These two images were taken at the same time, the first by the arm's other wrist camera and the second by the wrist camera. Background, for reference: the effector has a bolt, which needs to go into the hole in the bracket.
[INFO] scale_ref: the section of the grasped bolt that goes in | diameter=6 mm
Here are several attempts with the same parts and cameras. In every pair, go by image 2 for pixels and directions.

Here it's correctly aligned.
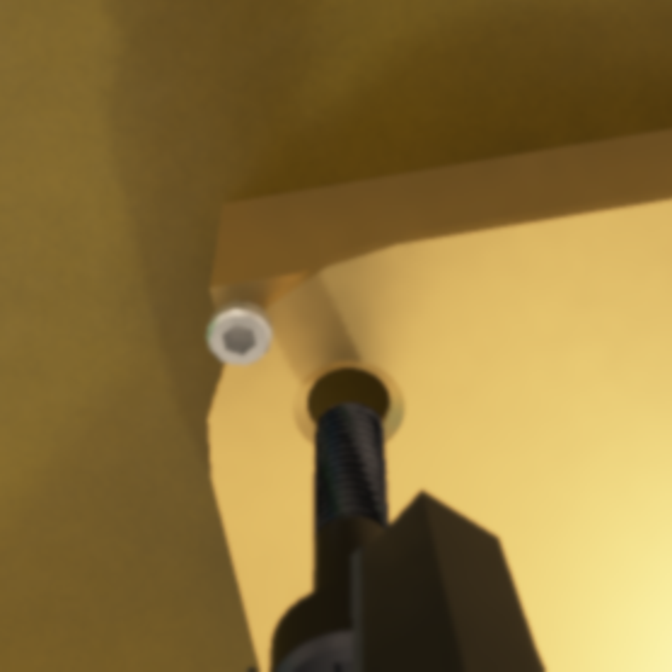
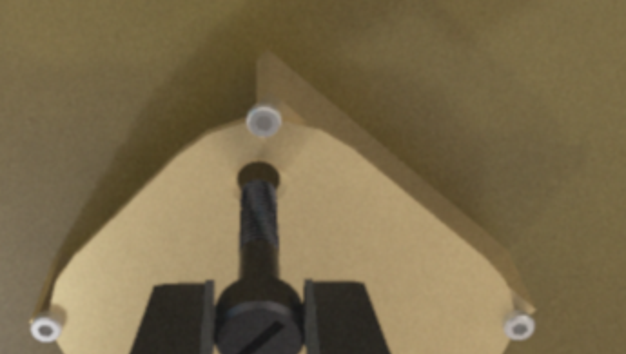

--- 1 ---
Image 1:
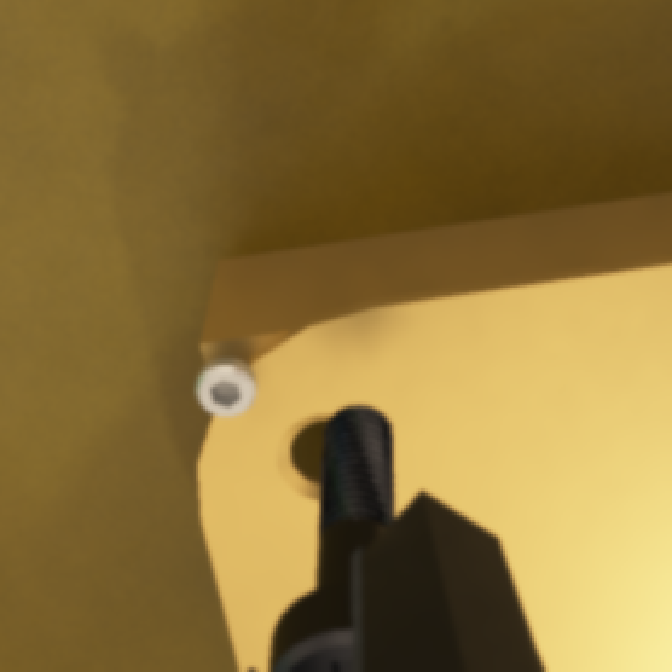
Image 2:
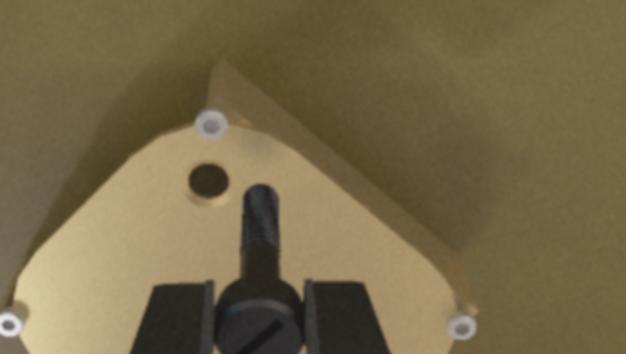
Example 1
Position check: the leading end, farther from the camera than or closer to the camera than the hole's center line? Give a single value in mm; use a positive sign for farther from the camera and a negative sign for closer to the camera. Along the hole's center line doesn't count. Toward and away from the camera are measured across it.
-4.0

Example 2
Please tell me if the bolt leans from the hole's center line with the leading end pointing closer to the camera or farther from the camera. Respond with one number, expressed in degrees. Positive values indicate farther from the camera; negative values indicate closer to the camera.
0

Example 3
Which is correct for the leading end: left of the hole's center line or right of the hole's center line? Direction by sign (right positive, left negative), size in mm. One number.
8.9
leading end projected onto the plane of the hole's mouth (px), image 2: (261, 167)

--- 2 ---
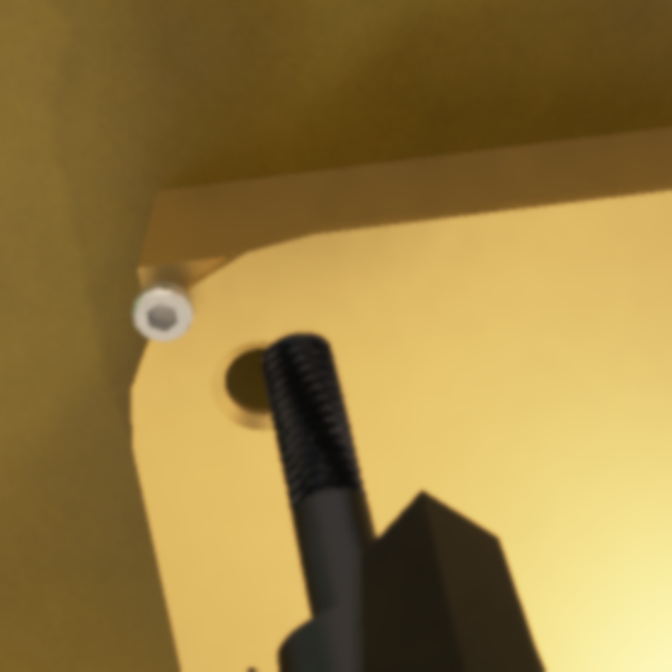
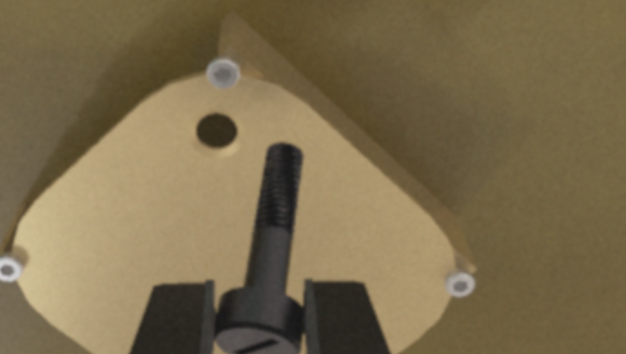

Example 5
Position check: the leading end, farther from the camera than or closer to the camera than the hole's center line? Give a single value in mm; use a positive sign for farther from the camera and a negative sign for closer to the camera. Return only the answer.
-4.4

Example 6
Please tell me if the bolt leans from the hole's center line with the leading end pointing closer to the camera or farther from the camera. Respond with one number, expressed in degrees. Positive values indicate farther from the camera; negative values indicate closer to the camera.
-22

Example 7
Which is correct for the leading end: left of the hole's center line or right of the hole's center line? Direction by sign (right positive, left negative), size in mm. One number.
11.2
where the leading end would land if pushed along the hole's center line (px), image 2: (282, 111)
